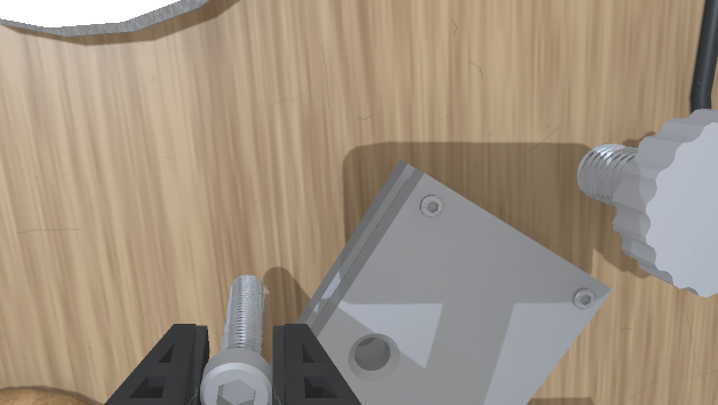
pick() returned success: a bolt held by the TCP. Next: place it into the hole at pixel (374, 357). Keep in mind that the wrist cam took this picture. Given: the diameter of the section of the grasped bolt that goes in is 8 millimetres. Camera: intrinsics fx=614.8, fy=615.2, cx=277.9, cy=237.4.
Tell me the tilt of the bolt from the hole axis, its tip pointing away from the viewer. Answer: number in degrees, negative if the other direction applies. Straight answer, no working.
-4
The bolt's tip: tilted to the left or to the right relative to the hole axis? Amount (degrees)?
right, 5°
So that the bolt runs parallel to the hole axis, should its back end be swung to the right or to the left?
right
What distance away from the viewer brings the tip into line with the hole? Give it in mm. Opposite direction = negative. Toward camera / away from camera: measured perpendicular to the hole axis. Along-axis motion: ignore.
26.4
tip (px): [247, 289]
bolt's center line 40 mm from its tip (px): [237, 386]
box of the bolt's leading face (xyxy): [231, 274, 264, 303]
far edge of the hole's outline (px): [378, 373]
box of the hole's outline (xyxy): [355, 340, 392, 374]
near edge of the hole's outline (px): [369, 341]
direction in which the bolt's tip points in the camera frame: [0.00, -0.34, 0.94]
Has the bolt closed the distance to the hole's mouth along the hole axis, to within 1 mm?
yes
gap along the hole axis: 0.5 mm
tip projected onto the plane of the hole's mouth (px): [247, 288]
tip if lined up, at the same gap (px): [374, 358]
